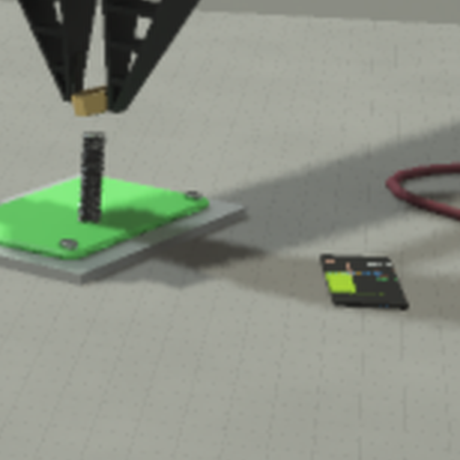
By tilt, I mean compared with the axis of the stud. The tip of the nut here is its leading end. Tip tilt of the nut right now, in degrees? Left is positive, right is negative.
-15°

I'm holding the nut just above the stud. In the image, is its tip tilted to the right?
Yes

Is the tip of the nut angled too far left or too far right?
Too far right
